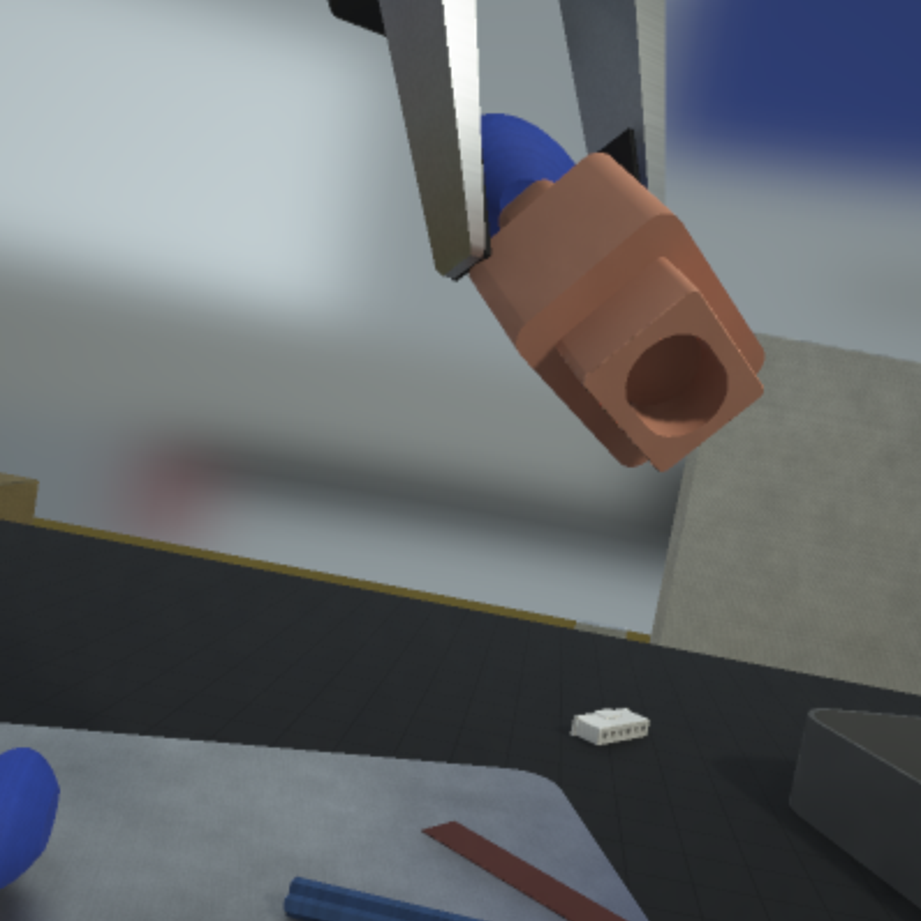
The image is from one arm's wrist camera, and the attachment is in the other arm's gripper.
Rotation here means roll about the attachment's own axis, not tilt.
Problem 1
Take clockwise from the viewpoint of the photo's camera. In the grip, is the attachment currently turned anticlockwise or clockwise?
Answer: clockwise
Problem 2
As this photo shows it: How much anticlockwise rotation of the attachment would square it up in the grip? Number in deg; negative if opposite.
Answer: 28.9
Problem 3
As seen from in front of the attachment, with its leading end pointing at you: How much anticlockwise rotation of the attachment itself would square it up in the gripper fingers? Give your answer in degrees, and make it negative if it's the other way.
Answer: 28.9
